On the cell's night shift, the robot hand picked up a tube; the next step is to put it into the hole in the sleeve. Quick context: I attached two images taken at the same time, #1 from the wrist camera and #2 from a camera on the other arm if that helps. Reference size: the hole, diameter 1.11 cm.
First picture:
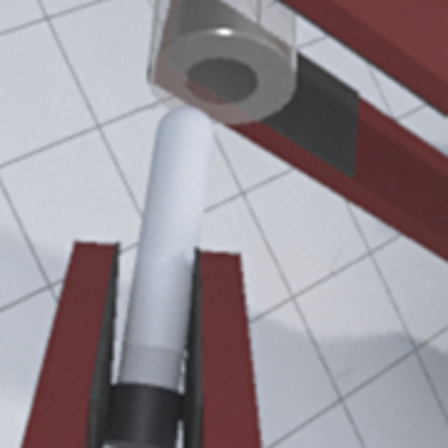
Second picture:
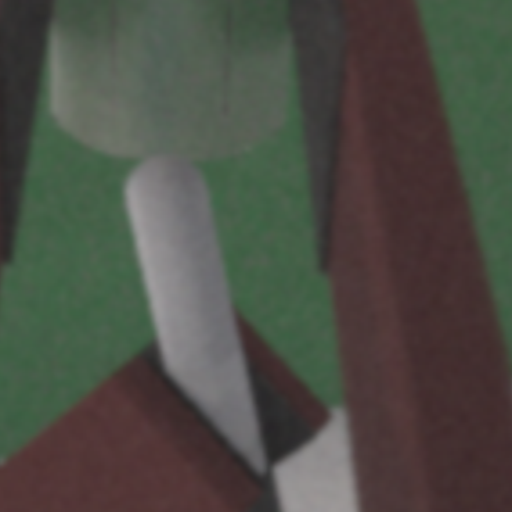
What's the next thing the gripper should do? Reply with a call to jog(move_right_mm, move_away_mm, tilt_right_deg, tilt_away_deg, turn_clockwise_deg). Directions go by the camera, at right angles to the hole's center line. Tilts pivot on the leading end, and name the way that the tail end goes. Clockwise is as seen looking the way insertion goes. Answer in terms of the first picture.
jog(4.5, 4.2, 4, -12, 0)

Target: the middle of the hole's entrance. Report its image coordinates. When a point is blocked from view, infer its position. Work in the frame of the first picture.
[221, 81]

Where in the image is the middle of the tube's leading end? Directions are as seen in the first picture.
[188, 109]

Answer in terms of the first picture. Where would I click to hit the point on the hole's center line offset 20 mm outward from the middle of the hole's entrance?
[215, 193]

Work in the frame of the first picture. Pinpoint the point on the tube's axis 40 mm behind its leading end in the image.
[147, 386]

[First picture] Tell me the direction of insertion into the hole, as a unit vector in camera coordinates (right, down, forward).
[0.05, -0.85, 0.52]

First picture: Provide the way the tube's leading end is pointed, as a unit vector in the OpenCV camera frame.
[0.13, -0.93, 0.34]

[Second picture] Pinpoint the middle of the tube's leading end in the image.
[159, 159]

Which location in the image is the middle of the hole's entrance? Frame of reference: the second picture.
[169, 109]

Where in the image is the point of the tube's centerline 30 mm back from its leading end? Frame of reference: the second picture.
[212, 396]

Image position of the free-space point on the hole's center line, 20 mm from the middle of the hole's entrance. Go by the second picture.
[165, 282]

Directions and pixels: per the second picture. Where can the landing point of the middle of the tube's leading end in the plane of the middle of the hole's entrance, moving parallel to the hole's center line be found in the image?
[160, 82]

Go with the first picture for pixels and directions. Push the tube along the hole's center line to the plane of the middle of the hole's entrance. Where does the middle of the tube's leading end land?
[192, 62]
